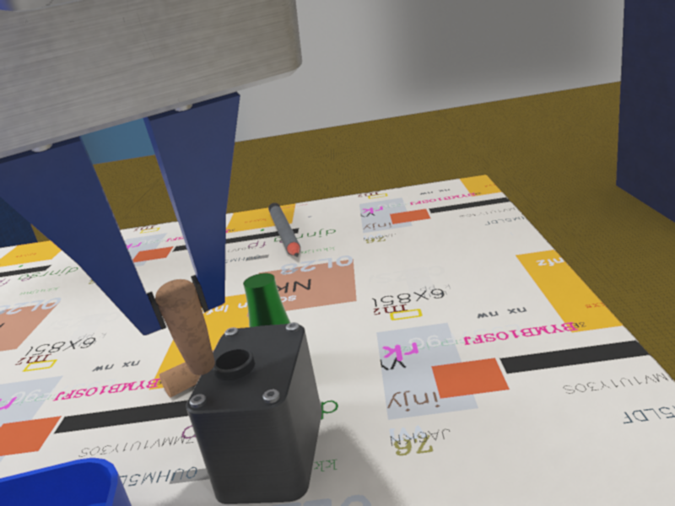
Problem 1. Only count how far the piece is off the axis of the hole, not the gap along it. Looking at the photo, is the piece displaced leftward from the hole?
Yes
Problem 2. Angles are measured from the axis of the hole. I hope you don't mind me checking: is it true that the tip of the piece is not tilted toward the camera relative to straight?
Yes
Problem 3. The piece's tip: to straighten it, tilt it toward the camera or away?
Toward, by 19°.
